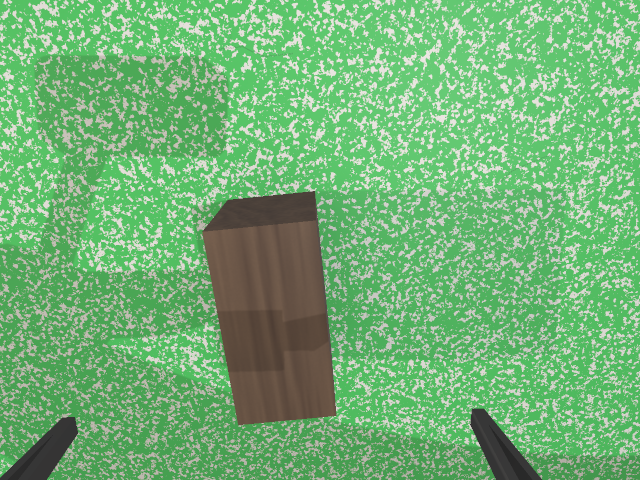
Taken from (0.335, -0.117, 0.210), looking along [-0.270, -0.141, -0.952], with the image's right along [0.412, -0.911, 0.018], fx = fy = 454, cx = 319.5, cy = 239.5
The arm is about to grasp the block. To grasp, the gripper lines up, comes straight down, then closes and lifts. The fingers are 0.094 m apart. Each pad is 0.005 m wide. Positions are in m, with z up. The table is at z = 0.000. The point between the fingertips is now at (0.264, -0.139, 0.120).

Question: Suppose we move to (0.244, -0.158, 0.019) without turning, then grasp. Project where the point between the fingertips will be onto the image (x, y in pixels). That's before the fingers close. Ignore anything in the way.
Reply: (312, 318)

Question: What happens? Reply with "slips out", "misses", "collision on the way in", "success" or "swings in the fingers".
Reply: success
